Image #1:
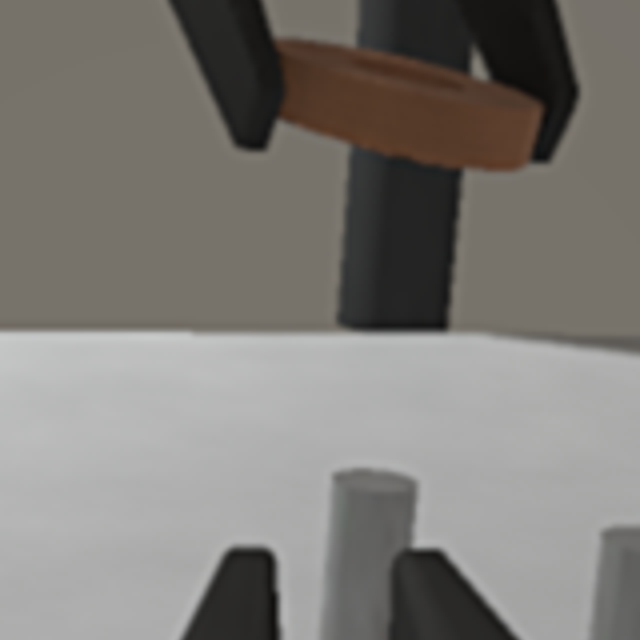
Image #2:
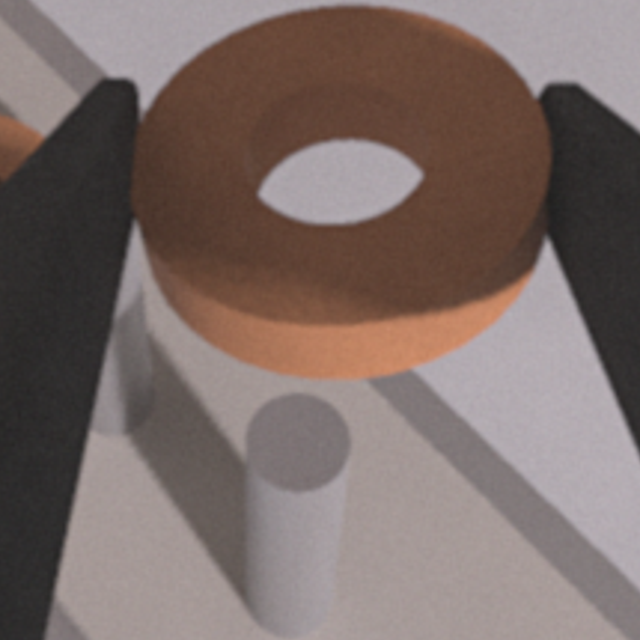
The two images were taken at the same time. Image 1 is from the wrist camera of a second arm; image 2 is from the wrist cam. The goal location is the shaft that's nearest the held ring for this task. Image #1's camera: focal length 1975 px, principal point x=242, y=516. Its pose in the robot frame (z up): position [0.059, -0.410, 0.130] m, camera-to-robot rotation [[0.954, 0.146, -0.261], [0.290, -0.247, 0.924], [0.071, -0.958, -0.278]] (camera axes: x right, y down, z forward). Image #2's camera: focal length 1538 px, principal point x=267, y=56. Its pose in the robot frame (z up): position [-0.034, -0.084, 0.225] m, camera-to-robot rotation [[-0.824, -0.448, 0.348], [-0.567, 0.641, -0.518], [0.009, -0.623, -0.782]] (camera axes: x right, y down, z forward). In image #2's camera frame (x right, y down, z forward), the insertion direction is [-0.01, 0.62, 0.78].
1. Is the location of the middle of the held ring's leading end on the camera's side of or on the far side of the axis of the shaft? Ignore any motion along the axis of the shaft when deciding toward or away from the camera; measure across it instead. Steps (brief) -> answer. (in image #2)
Image #2: lower end at x=343, y=207, shaft at x=298, y=441
Image #1: lower end at x=389, y=133, shaft at x=375, y=480
Let g be the gap along the axis, d the offset away from image #2's camera, and s the offset to the right in image #2
s ≈ 2.9 mm
In image #2 it looks 20.9 mm out along the axis: 0.42 g + 0.91 d - 0.02 s = 20.9
In image #1 it looks 45.6 mm out along the axis: 0.97 g - 0.24 d - 0.08 s = 45.6
Solving: g = 47.5 mm, d = 1.1 mm
Answer: far side

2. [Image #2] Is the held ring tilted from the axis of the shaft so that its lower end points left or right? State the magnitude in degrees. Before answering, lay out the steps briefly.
Lower end at x=343, y=207
10 mm back along its center line: x=334, y=135
If it were straight, that would be at x=349, y=144
The difference has a component of 15.2 px left
At about 11.59 px/mm, that's 15.2 / 11.59 = 1.3 mm
Its tail end leans asin(1.3 / 10) = 7° that way, so its lower end points right
Answer: 7° right

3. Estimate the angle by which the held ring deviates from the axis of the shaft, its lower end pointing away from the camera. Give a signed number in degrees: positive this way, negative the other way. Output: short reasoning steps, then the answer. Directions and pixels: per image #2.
Lower end at x=343, y=207
10 mm back along its center line: x=334, y=135
If it were straight, that would be at x=349, y=144
The difference has a component of 8.9 px away from the camera
At about 9.43 px/mm, that's 8.9 / 9.43 = 0.9 mm
Its tail end leans asin(0.9 / 10) = 5° that way, so its lower end points towards the camera
Answer: -5
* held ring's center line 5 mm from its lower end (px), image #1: x=398, y=95
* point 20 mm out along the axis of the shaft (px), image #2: x=302, y=360
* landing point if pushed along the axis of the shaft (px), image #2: x=323, y=433
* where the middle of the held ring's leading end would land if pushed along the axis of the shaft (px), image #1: x=358, y=482
